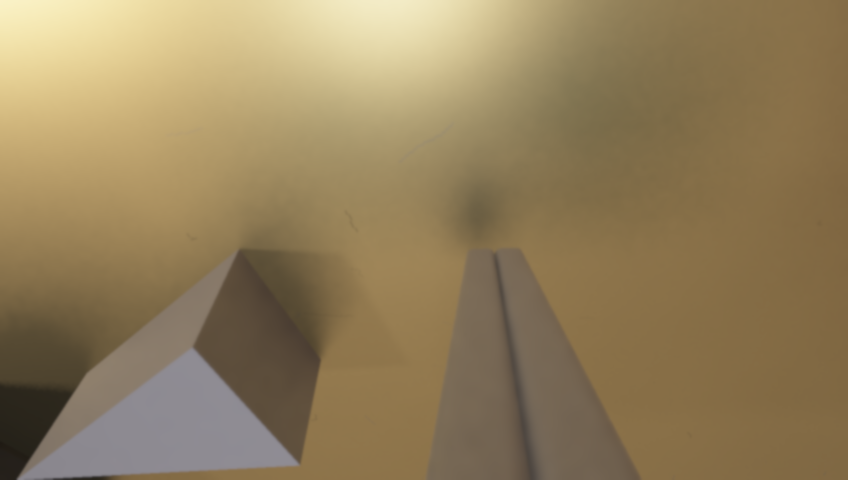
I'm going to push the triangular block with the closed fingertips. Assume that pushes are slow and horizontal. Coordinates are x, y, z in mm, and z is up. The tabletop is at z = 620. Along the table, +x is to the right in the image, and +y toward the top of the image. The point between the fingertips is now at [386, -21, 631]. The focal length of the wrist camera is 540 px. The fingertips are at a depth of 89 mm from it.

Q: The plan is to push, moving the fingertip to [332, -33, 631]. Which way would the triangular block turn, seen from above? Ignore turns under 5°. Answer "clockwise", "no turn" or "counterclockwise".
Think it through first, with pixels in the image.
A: The push goes from [491, 282] to [179, 336].
In the image, it goes mostly left.
The center of mass is at [193, 378]. Projected to the push's height, it's at [194, 374].
The push's line passes above the center of mass.
Pushing left, above the center of mass, turns it counterclockwise.
Answer: counterclockwise

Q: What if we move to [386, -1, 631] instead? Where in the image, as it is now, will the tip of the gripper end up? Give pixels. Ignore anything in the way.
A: [501, 171]
